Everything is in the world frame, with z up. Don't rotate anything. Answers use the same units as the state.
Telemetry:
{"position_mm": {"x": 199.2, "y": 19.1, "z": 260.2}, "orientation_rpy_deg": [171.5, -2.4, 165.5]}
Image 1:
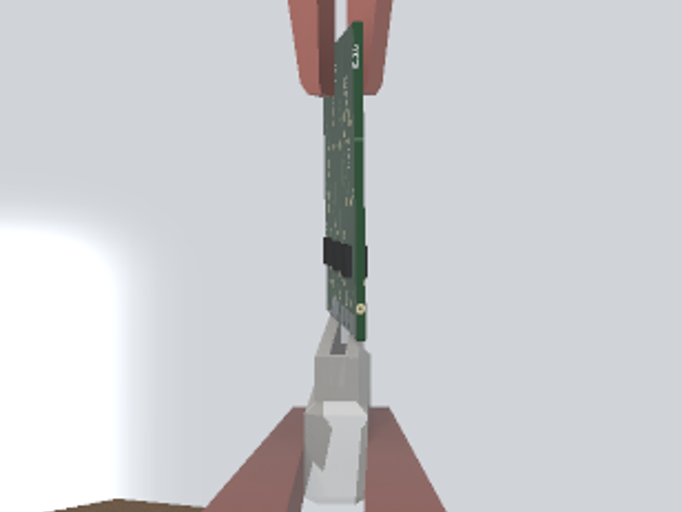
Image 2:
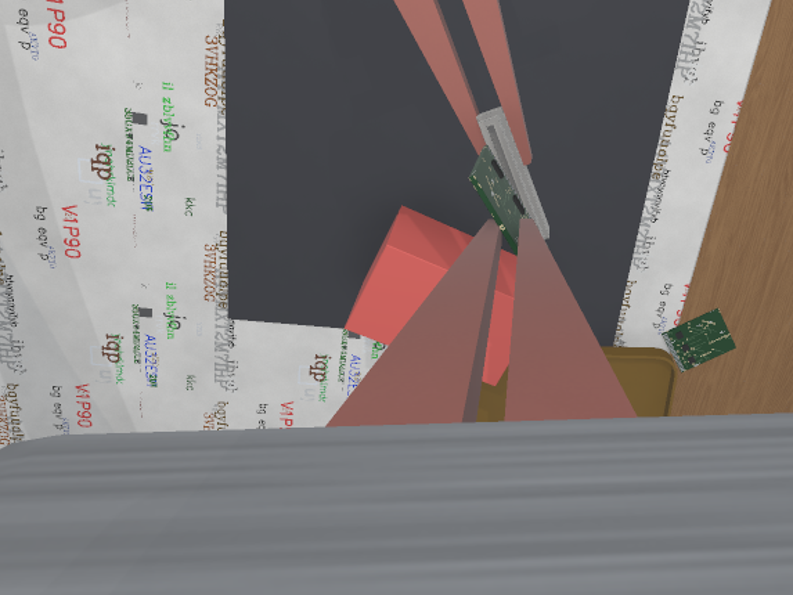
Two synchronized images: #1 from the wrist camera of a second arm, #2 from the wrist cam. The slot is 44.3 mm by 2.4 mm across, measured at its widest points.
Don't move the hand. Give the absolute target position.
{"x": 199.2, "y": 19.1, "z": 260.2}
